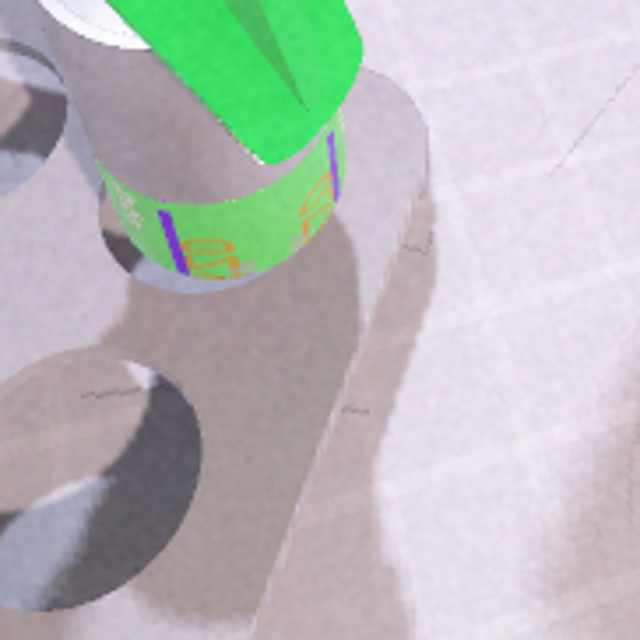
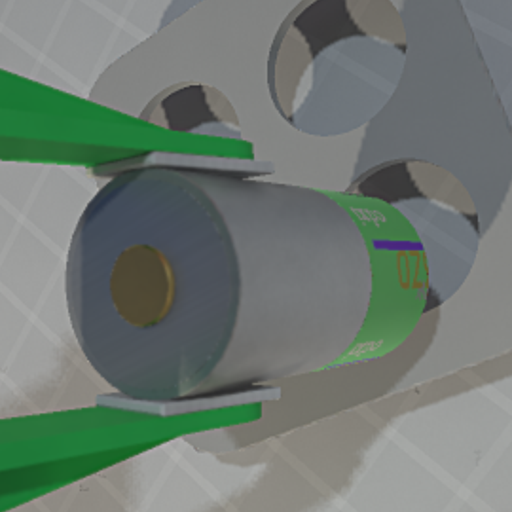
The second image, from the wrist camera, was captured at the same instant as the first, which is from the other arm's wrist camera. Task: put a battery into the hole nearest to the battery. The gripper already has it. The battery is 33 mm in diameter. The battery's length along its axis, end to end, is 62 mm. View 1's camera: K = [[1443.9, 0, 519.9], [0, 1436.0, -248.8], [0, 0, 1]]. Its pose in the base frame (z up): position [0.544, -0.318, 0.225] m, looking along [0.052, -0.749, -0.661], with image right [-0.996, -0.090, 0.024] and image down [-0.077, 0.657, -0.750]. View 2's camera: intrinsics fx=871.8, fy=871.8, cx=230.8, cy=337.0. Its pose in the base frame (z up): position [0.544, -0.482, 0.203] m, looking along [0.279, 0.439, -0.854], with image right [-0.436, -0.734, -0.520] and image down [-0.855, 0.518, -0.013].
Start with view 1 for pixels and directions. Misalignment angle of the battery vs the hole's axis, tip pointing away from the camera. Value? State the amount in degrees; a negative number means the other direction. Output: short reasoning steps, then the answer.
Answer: If it were straight, the battery would be seen about 34° from end-on
It's seen about 27° from end-on
Its rear end leans 34 - 27 = 7° toward the camera, so its tip points away from the camera
So: 7
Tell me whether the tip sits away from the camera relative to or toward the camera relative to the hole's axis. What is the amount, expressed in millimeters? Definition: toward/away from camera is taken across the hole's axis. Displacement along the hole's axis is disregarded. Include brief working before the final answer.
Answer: View 1: tip at (230, 167), hole at (210, 190)
View 2: tip at (351, 278), hole at (399, 238)
Let g be the gap along the axis, d the offset away from view 1's camera, and s the offset to the right in view 1
s ≈ 3.5 mm
In view 1 it looks 2.4 mm out along the axis: 0.54 g + 0.84 d - 0.01 s = 2.4
In view 2 it looks 10.3 mm across the axis (down is positive): -0.96 d + 0.27 s = 10.3
Solving: g = 19.7 mm, d = -9.7 mm
So: Toward, 9.7 mm
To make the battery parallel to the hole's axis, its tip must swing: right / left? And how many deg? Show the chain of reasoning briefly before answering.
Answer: Tip at (230, 167)
10 mm back along its center line: (222, 134)
If it were straight, that would be at (222, 126)
The difference has a component of 1.5 px left
At about 7.49 px/mm, that's 1.5 / 7.49 = 0.2 mm
Its rear end leans asin(0.2 / 10) = 1° that way, so its tip points right
So: Left, 1°
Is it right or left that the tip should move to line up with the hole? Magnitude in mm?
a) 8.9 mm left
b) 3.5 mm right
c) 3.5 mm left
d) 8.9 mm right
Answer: c
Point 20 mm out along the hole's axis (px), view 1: (194, 116)
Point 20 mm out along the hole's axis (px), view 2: (363, 226)
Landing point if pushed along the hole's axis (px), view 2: (387, 285)
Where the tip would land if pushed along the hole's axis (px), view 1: (244, 238)
